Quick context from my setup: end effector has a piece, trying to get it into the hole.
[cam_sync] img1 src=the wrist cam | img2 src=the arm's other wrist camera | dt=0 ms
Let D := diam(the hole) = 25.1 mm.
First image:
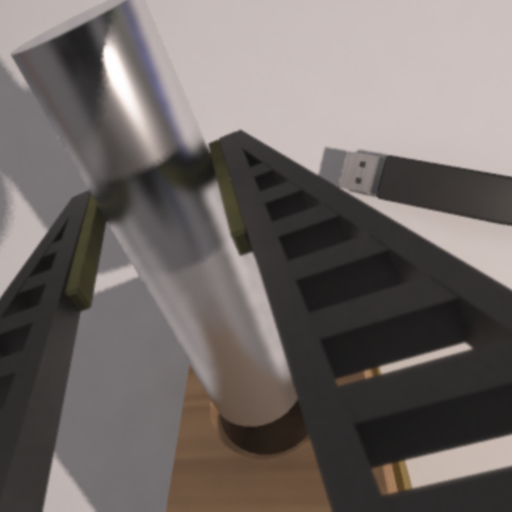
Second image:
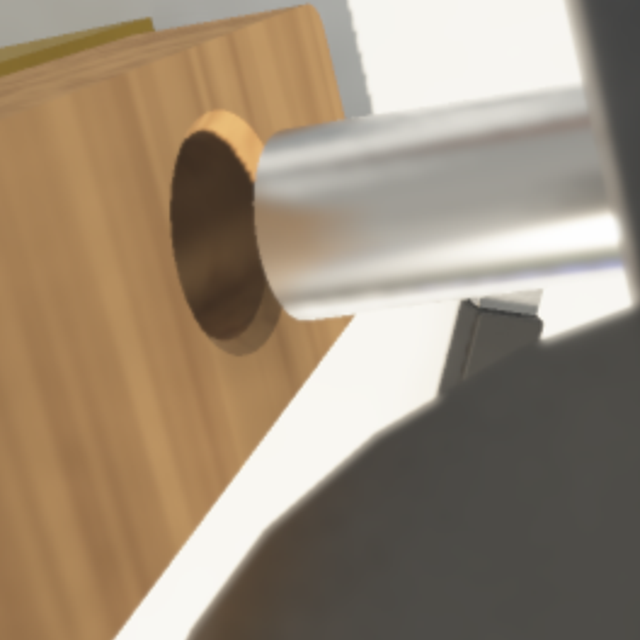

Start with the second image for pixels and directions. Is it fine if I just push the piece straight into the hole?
Yes. It's lined up and straight, so slide it straight in.
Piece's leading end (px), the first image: [254, 381]
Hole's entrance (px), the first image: [265, 399]
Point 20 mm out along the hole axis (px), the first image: [238, 346]
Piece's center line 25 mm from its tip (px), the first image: [218, 308]
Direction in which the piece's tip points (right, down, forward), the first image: [0.40, 0.80, 0.44]
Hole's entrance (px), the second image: [235, 231]
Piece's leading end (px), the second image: [298, 223]
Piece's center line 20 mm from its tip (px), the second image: [463, 199]
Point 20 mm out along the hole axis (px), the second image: [396, 206]
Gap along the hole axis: 8 mm
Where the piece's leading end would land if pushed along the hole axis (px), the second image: [233, 233]
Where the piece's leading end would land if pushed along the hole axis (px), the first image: [265, 402]

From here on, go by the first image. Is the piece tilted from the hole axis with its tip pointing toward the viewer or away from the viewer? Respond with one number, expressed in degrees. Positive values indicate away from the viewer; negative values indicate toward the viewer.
0

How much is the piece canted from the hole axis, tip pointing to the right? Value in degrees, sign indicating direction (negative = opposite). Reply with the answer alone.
0
